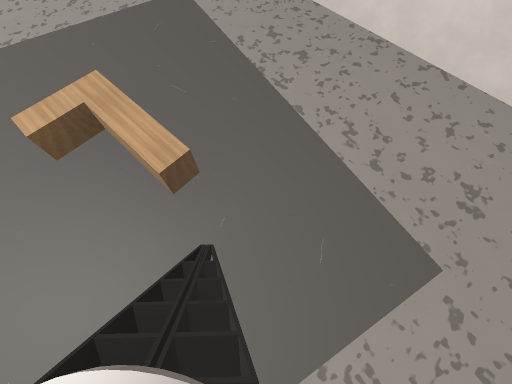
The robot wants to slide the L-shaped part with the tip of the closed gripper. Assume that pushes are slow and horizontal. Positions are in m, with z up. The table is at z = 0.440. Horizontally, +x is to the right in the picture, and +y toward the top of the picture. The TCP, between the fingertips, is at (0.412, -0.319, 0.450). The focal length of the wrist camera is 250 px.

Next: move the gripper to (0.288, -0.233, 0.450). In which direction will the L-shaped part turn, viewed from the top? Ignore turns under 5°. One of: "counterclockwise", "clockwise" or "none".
clockwise

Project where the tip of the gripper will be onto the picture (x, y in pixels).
(53, 134)

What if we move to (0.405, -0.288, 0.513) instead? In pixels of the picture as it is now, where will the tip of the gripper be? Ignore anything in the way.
(167, 135)

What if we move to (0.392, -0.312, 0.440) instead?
(179, 241)
